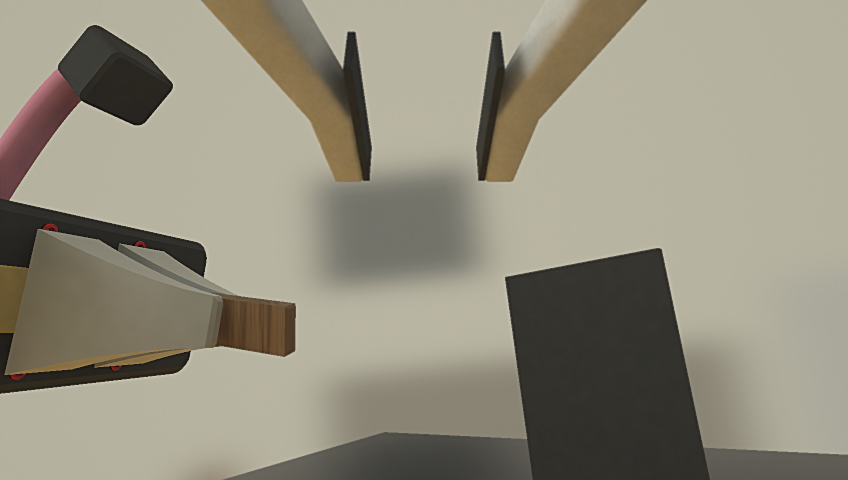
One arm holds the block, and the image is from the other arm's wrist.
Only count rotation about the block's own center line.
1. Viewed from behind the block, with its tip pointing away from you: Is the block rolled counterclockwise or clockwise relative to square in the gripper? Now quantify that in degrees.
clockwise, 15 deg
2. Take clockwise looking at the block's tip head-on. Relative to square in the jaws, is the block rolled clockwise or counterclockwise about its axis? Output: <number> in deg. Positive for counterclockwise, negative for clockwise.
+15
